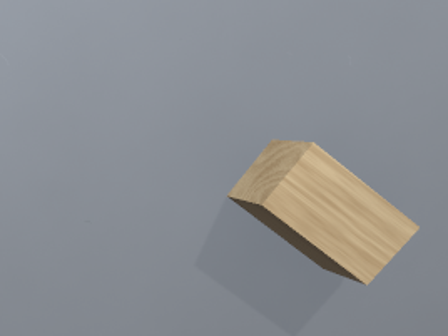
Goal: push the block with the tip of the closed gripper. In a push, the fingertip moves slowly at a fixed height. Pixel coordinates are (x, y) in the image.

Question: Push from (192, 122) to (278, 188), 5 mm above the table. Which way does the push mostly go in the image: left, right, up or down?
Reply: right

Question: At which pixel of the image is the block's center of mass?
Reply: (318, 210)

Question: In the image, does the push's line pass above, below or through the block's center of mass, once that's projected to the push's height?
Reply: Through it

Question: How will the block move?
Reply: It slides along with almost no turn.
